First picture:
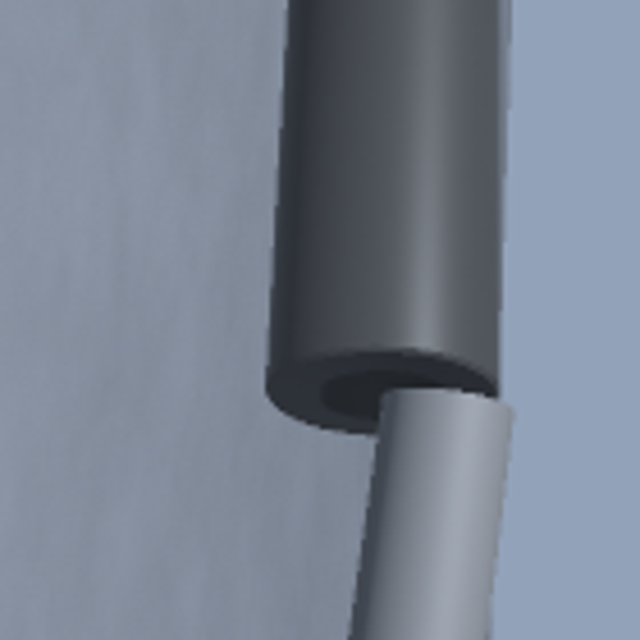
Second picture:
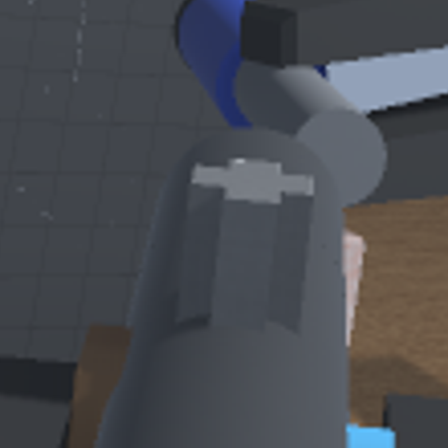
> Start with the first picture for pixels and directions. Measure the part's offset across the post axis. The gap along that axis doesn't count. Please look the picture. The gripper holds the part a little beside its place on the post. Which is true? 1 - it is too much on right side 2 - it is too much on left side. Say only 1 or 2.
2

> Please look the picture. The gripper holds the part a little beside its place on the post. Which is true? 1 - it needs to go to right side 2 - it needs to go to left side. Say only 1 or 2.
1

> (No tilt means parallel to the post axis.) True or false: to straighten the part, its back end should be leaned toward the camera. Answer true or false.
true

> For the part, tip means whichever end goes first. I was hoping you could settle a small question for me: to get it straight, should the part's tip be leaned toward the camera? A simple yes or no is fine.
No

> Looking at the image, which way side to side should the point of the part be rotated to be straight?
Left

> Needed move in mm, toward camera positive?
8.2 mm
